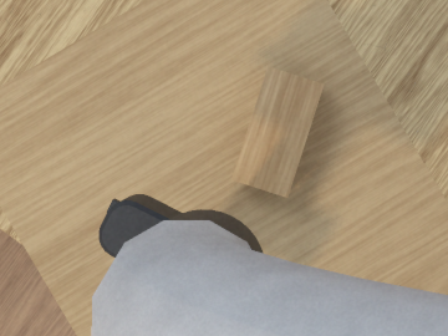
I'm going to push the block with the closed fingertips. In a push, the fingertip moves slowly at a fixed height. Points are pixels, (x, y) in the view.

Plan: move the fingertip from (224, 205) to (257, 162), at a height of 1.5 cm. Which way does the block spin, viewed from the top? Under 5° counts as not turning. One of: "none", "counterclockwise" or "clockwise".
none
